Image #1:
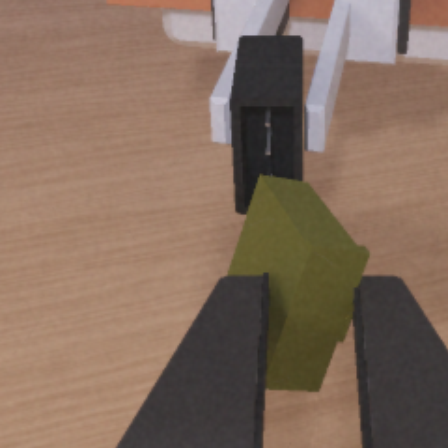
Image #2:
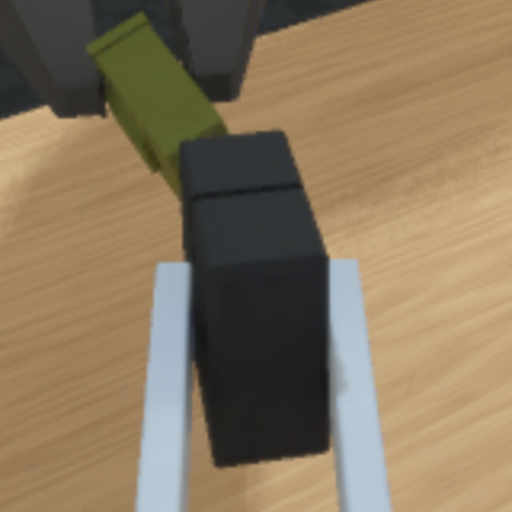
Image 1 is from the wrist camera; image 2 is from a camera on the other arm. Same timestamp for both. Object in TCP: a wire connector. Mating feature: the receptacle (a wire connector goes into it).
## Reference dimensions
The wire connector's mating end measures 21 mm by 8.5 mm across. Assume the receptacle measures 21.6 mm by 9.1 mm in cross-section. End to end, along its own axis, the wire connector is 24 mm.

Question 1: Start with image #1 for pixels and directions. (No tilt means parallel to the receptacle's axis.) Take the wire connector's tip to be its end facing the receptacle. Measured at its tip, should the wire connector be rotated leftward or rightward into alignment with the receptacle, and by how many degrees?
Rightward, 19°

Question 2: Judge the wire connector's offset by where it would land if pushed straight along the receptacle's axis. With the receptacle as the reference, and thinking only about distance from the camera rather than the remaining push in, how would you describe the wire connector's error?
Further from the camera than the target

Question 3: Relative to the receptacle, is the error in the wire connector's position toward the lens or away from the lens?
Away from the lens

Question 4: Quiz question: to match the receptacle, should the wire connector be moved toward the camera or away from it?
Toward it

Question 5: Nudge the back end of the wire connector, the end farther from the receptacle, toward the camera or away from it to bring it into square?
Away from it

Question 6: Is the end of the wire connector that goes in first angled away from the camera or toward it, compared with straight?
away

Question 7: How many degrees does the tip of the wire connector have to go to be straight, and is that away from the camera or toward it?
11°, toward the camera

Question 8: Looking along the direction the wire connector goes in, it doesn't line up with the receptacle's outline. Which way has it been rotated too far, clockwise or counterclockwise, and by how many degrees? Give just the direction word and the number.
clockwise 21

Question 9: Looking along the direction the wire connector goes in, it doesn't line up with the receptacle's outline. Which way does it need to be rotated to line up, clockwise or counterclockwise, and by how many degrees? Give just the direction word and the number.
counterclockwise 21

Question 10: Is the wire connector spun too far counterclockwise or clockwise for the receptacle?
Clockwise

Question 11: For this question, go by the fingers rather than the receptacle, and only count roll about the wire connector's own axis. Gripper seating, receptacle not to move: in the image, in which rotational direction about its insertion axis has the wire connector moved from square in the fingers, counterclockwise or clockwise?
Clockwise
